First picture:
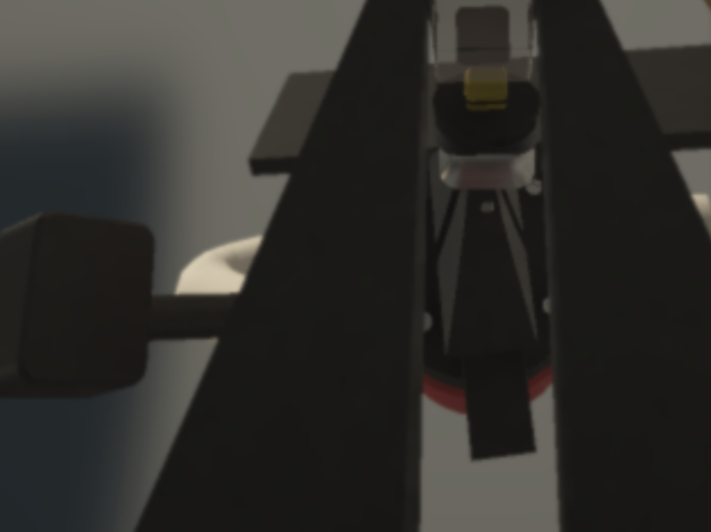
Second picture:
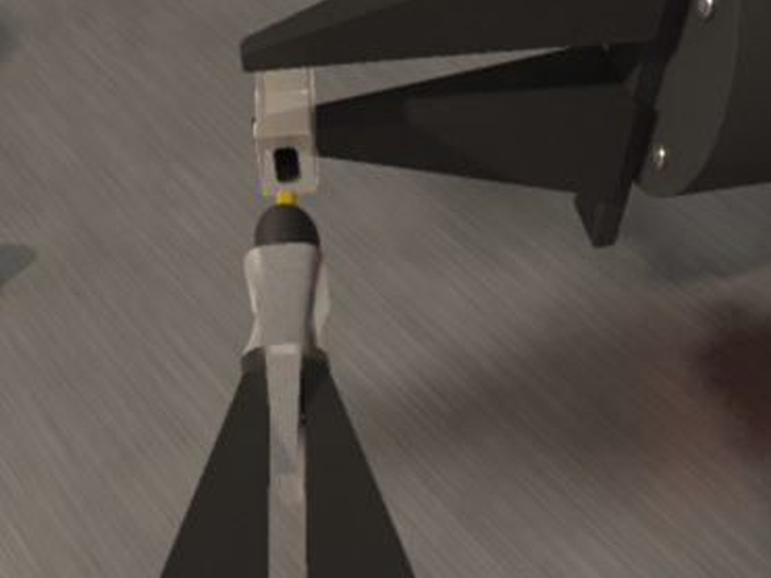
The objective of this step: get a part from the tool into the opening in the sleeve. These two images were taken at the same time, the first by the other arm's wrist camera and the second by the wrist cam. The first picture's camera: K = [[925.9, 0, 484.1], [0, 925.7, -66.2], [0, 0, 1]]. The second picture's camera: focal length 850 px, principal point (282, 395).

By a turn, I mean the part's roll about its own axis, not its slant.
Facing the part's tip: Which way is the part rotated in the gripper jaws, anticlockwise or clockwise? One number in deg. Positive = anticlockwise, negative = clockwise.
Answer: -6
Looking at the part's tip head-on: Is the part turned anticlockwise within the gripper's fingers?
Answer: No
